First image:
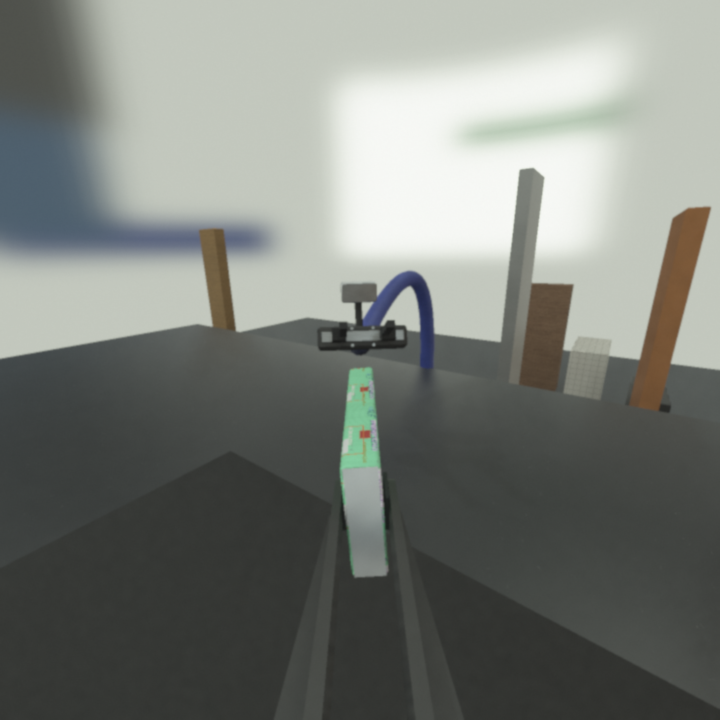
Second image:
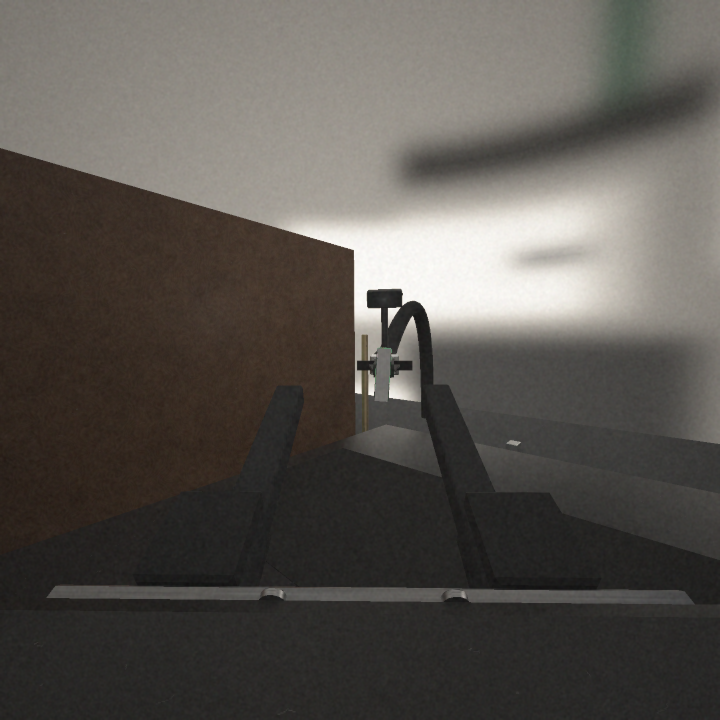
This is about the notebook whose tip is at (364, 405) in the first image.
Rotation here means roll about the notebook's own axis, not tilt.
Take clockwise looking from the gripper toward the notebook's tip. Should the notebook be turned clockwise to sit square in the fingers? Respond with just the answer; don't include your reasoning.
Yes
